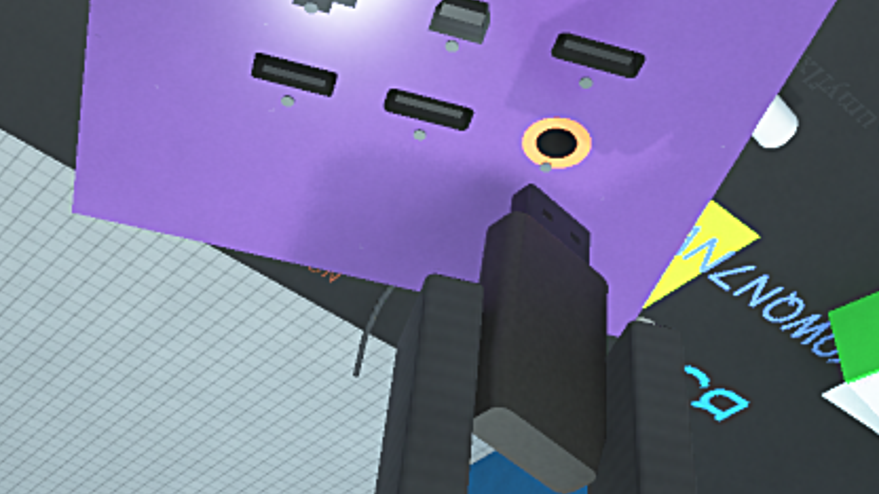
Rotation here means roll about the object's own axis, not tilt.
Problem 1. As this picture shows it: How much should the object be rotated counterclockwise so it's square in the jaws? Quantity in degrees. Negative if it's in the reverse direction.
28
